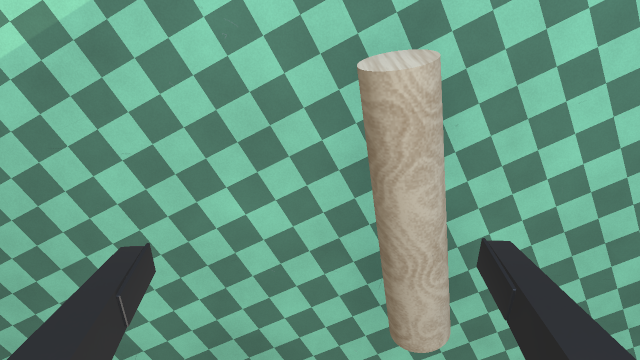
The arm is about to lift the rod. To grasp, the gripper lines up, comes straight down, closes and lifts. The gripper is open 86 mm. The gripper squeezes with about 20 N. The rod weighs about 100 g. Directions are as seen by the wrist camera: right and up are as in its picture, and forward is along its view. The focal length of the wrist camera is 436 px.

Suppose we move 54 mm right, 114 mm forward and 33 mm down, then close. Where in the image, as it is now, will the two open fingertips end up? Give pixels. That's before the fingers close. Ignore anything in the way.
[338, 281] and [502, 278]

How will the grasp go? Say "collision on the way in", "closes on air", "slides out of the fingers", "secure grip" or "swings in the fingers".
slides out of the fingers

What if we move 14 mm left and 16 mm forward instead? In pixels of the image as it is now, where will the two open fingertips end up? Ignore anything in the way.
[128, 247] and [414, 243]

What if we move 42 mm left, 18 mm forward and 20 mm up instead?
[36, 180] and [319, 177]
